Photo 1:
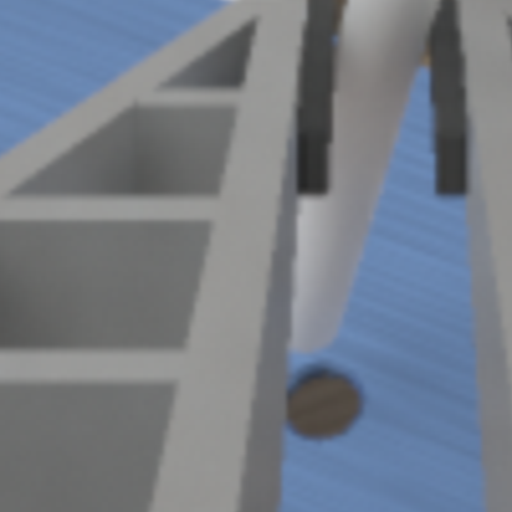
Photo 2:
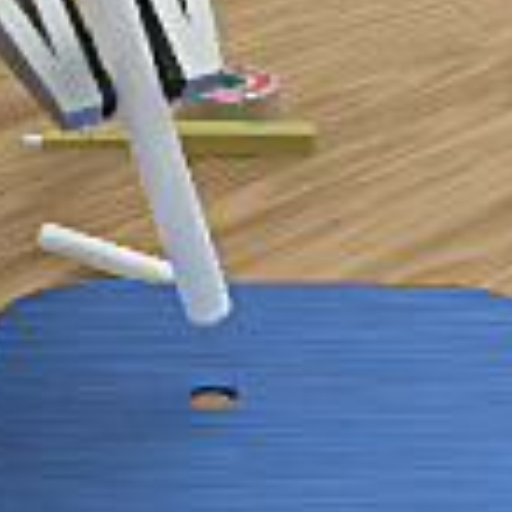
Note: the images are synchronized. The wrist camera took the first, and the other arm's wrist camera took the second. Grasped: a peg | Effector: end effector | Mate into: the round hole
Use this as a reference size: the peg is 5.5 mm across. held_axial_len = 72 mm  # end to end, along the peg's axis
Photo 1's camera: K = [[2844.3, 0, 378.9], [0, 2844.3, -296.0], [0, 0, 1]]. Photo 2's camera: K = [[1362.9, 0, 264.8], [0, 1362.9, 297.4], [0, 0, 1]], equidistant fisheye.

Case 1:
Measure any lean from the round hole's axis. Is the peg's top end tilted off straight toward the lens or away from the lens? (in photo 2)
Toward the lens, 9 degrees.

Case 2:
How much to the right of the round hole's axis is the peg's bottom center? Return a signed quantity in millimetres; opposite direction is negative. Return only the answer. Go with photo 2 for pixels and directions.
0.0

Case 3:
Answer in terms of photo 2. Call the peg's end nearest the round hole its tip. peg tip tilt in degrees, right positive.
14

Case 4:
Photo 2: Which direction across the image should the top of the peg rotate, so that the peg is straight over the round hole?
Right

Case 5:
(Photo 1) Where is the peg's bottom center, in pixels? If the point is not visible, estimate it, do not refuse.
(300, 325)

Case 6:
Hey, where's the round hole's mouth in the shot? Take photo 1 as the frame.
(321, 400)

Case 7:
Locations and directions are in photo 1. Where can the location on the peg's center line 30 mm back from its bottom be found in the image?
(371, 76)

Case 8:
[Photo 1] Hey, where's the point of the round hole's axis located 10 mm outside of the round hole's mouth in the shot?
(303, 334)

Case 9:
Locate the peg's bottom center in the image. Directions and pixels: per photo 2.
(210, 314)

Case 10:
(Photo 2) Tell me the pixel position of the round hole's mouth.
(211, 393)

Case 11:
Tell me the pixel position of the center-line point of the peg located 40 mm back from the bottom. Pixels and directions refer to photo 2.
(116, 29)

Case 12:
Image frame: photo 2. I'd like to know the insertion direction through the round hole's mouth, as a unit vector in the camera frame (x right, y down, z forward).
[-0.01, 0.88, 0.47]

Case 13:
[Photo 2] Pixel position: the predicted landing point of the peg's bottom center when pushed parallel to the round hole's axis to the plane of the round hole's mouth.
(211, 393)

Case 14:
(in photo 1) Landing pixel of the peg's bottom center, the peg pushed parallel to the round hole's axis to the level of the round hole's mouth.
(321, 401)

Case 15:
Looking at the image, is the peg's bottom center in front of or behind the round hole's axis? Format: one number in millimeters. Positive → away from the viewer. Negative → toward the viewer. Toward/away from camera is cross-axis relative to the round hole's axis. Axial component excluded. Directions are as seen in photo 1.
0.0
